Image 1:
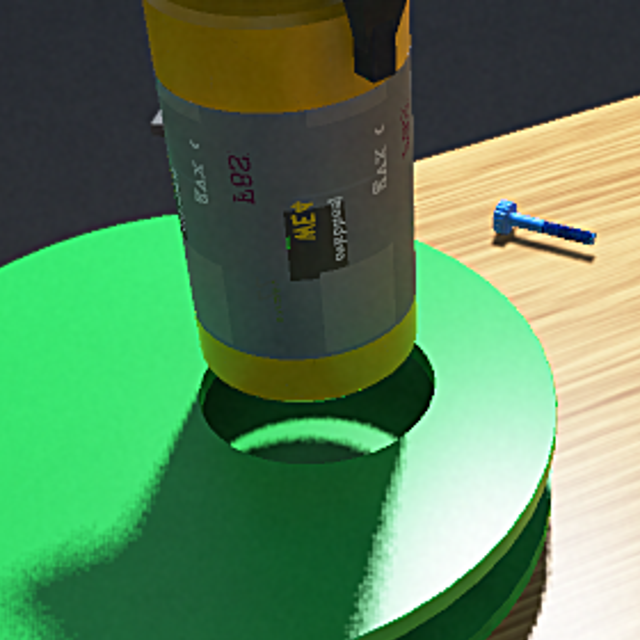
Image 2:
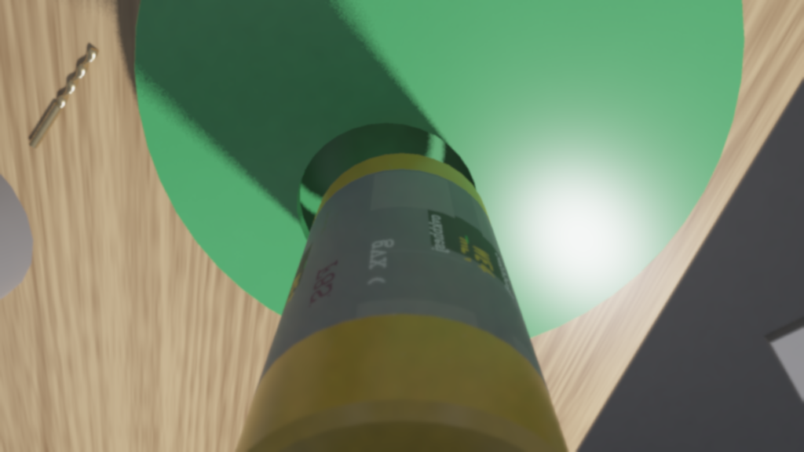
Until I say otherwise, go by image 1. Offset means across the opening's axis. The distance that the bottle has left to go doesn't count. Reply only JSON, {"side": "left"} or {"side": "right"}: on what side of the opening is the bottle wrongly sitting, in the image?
{"side": "left"}

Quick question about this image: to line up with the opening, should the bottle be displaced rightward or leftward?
It should be displaced rightward.

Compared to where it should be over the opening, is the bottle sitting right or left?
left

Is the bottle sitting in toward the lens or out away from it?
out
